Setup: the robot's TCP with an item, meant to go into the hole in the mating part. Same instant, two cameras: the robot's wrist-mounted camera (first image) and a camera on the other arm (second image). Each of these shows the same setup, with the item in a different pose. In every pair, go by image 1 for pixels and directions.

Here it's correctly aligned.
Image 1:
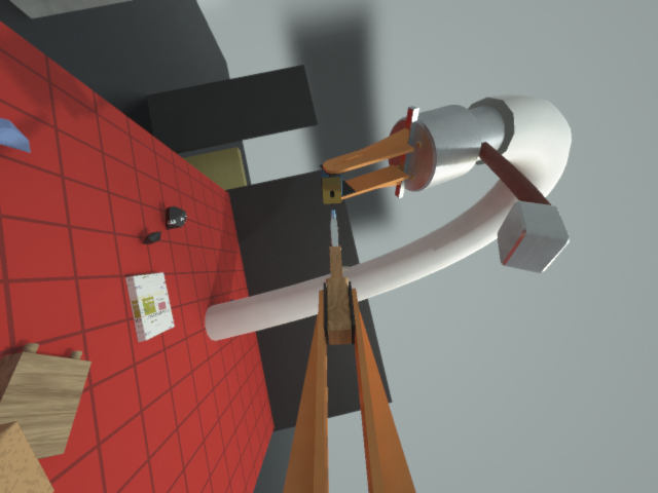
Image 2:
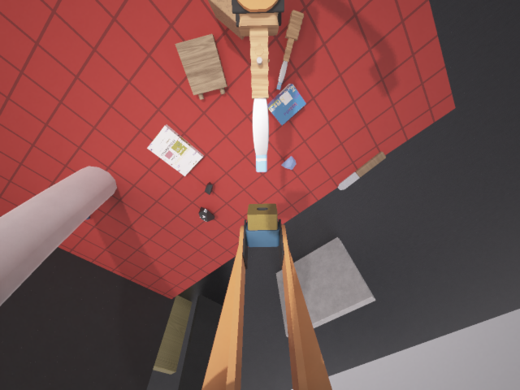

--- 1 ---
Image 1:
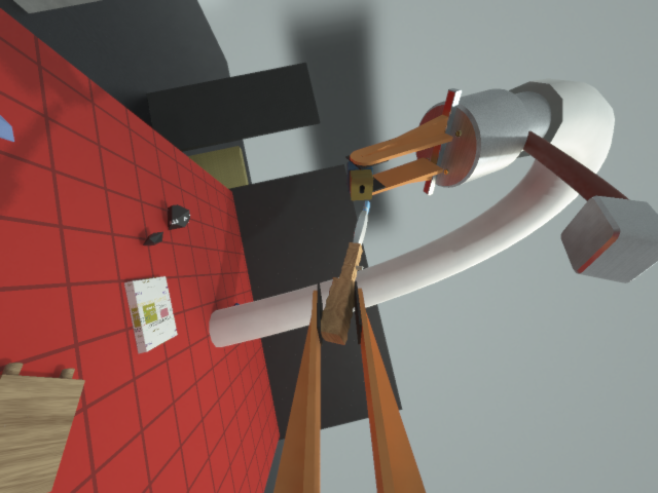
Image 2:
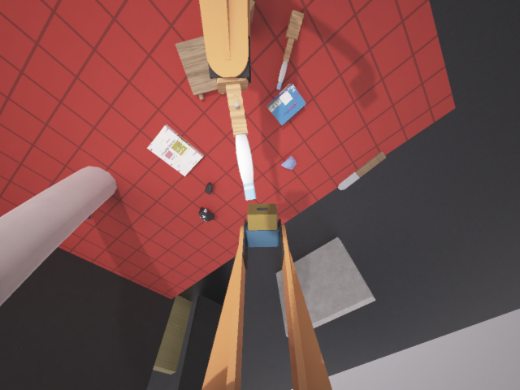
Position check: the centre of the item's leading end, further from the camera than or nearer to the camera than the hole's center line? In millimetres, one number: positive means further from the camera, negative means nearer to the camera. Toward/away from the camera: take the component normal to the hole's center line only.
7.5
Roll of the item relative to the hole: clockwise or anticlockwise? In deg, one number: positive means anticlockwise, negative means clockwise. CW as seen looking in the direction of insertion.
10
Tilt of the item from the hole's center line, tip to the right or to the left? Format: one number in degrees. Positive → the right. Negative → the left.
19
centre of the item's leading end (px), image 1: (367, 203)
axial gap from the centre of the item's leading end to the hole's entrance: 8.6 mm
